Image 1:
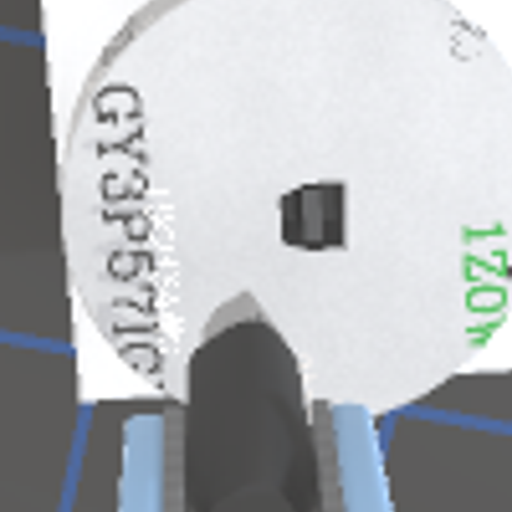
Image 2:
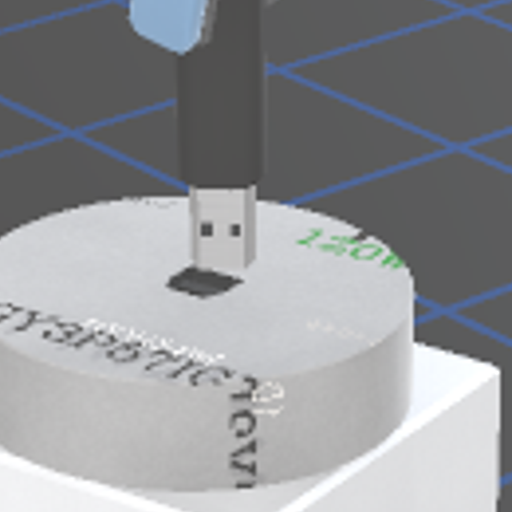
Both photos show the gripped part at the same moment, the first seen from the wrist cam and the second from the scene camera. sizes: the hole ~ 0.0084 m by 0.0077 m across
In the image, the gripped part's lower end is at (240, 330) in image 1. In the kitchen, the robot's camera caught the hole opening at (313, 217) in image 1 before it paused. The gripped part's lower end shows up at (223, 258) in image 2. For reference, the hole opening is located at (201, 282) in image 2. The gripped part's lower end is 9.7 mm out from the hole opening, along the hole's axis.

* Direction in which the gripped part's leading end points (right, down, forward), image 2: [0.03, 0.93, 0.38]
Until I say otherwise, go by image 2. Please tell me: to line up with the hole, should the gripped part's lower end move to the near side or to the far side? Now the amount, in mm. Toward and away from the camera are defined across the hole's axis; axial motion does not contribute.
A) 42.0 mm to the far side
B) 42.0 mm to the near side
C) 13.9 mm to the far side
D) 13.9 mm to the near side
C
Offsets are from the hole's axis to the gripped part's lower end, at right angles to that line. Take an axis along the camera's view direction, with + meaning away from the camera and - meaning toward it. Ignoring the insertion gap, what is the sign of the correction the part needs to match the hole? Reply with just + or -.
+
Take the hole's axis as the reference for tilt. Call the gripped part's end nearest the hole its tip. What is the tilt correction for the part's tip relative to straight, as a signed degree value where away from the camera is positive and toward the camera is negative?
-2.7°
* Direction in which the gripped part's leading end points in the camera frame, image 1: [0.11, -0.35, 0.93]
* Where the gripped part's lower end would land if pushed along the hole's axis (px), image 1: (235, 302)
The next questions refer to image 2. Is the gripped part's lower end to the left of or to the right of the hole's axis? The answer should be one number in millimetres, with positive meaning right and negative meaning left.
2.8
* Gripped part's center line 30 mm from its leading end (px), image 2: (219, 37)
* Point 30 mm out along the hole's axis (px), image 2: (201, 65)
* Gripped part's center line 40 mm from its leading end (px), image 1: (251, 483)
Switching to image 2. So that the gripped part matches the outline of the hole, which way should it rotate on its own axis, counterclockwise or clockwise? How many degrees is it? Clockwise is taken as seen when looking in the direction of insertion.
Clockwise, 31.2 deg
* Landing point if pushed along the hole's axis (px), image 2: (223, 328)
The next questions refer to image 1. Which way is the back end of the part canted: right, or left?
It's canted left.
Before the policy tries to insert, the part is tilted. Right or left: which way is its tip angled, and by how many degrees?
Right, 2.8 degrees
